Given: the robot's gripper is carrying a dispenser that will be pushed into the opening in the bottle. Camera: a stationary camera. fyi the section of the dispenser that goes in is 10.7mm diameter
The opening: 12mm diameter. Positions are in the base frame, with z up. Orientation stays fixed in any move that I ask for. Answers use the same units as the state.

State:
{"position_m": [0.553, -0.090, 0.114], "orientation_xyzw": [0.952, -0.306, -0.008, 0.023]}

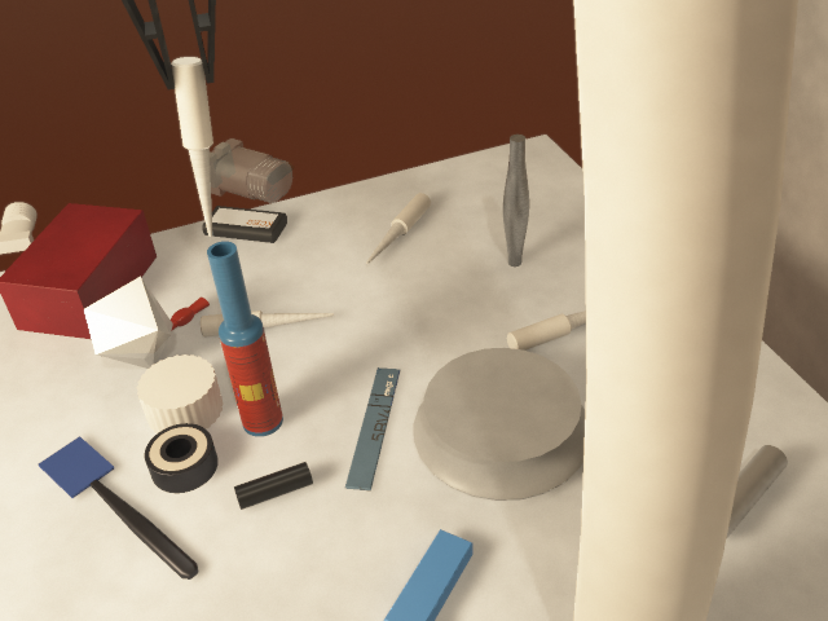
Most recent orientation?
[0.952, -0.306, -0.008, 0.023]

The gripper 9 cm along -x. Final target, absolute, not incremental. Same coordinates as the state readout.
[0.463, -0.090, 0.114]
